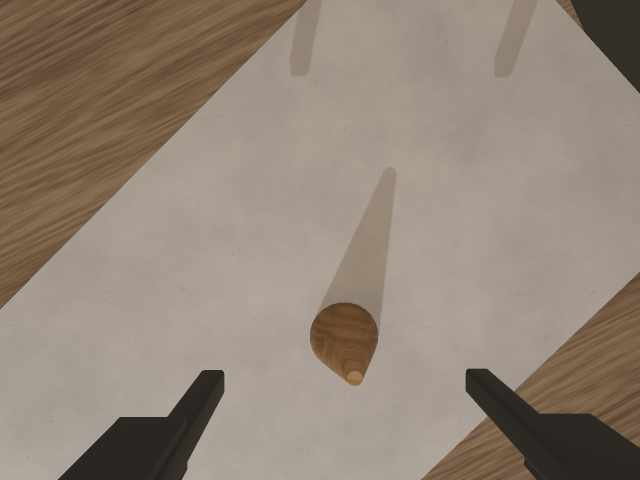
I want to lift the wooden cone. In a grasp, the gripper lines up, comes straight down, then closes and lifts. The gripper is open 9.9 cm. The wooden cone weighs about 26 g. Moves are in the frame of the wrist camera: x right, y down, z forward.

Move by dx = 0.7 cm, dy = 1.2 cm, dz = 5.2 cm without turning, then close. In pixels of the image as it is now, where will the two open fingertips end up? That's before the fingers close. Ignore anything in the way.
(262, 365) and (439, 364)

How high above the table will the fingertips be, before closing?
4.0 cm

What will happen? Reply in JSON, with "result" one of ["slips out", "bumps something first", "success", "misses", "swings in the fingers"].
{"result": "success"}

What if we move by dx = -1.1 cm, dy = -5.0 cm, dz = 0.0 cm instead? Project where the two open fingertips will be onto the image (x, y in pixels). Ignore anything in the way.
(199, 259) and (438, 259)

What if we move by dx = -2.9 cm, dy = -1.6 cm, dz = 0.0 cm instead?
(154, 341) and (394, 340)

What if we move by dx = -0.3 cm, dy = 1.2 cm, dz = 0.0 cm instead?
(217, 409) and (457, 407)

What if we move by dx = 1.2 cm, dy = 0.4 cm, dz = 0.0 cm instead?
(254, 390) and (493, 388)
